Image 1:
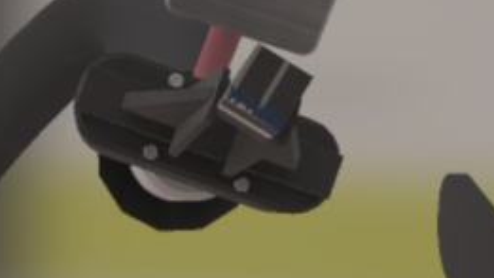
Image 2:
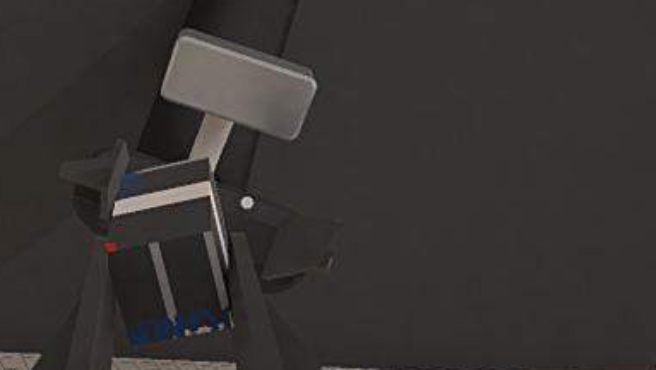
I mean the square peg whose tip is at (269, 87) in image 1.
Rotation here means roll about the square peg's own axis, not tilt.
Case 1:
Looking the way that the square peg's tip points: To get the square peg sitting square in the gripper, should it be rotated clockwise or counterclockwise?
Clockwise

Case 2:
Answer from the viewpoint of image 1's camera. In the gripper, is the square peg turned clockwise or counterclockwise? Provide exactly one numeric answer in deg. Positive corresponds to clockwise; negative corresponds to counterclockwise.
12

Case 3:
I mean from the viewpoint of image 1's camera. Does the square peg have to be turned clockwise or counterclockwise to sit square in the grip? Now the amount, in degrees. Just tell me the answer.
Counterclockwise, 12°
